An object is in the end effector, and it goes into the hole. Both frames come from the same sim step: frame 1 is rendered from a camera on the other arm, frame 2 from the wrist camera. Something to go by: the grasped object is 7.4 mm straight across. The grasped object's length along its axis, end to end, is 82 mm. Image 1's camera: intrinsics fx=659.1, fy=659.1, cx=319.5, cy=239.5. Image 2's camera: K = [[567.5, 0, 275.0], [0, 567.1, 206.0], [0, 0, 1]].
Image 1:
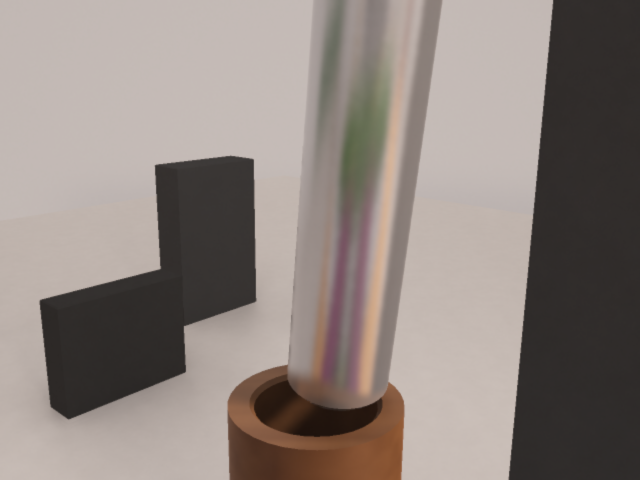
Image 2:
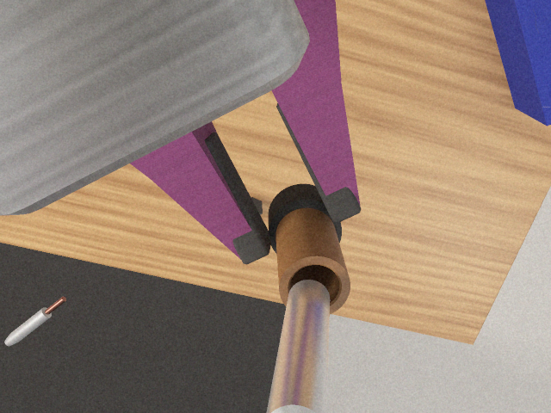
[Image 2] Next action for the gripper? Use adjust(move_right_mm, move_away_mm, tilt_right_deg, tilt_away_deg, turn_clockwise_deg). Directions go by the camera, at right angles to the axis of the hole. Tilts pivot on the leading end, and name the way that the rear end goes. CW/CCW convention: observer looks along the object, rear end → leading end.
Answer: adjust(1.2, -1.1, 6, 7, 0)
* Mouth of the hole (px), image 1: [316, 400]
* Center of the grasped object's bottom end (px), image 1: [336, 385]
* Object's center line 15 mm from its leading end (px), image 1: [356, 194]
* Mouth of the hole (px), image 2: [314, 287]
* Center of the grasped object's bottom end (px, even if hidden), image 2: [309, 297]
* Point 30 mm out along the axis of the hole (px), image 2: [335, 407]
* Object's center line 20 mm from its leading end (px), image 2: [302, 357]
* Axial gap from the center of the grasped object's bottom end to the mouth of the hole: 0.9 mm
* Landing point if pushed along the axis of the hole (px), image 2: [308, 294]
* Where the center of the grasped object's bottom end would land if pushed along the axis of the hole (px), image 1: [336, 396]
